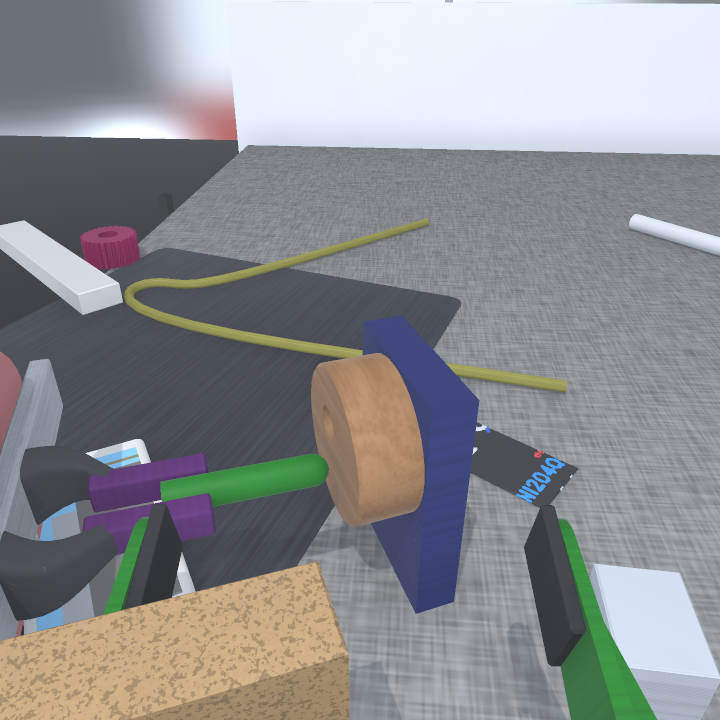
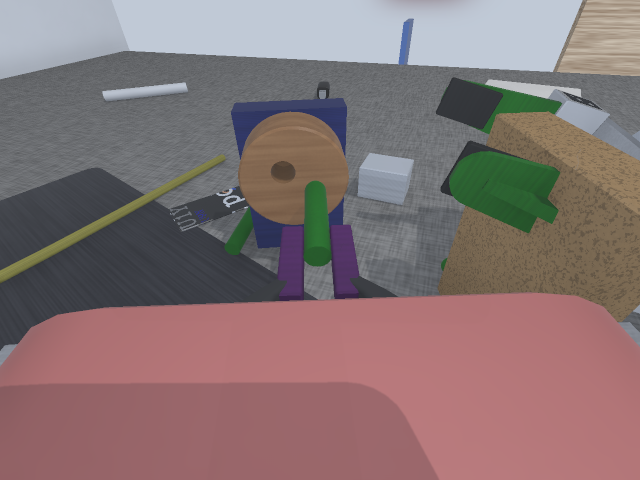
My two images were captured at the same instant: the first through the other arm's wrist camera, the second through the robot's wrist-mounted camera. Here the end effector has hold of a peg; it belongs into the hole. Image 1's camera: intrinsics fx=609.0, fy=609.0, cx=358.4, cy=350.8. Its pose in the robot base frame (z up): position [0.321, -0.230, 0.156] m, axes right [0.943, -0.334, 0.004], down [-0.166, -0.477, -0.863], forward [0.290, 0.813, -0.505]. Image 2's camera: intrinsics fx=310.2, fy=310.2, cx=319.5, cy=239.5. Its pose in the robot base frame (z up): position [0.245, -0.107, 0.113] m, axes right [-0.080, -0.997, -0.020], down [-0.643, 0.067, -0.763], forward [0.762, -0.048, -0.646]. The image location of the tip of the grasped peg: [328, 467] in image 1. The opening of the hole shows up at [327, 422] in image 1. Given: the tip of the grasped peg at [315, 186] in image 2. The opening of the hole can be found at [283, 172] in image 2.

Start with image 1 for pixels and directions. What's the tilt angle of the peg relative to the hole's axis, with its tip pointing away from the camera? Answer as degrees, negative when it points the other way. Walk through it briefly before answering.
If it were straight, the peg would be seen about 78° from end-on
It's seen about 80° from end-on
Its tail end leans 80 - 78 = 2° further from the camera, so its tip points nearer to the camera
=> -2
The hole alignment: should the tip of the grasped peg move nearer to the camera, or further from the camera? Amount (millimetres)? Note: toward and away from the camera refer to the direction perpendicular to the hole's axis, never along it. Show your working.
Image 1: tip at [328, 467], hole at [327, 422]
Image 2: tip at [315, 186], hole at [283, 172]
Let g be the gap along the axis, d the offset away from image 1's camera, and s the offset downward in image 1
s ≈ 11.7 mm
In image 1 it looks 2.3 mm out along the axis: 0.98 g + 0.22 d - 0.01 s = 2.3
In image 2 it looks 13.0 mm across the axis (right is positive): -0.69 d + 0.73 s = 13.0
Solving: g = 3.9 mm, d = -6.5 mm
=> 6.5 mm further
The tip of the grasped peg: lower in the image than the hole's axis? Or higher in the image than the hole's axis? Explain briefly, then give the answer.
Tip at [328, 467], hole at [327, 422]
Gap along the axis ≈ 3.9 mm
Pushed straight in, it lands at [342, 463]
Its miss has a component of 43.6 px toward the bottom of the picture
Scale that way ≈ 3.73 px/mm
Offset = 43.6 / 3.73 = 11.7 mm
=> Lower
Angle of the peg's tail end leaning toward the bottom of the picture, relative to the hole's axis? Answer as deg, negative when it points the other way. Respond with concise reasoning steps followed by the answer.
Tip at [328, 467]
30 mm back along its center line: [211, 489]
If it were straight, that would be at [212, 493]
The difference has a component of 4.2 px toward the top of the picture
At about 4.07 px/mm, that's 4.2 / 4.07 = 1.0 mm
Its tail end leans asin(1.0 / 30) = 2° that way, so its tip points toward the bottom of the picture
=> -2
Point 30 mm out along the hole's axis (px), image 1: [218, 445]
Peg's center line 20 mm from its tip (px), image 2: [316, 214]
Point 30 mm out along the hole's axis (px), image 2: [282, 216]
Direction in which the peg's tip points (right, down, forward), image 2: [-0.03, -0.64, 0.76]
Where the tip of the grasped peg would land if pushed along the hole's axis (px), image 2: [314, 181]
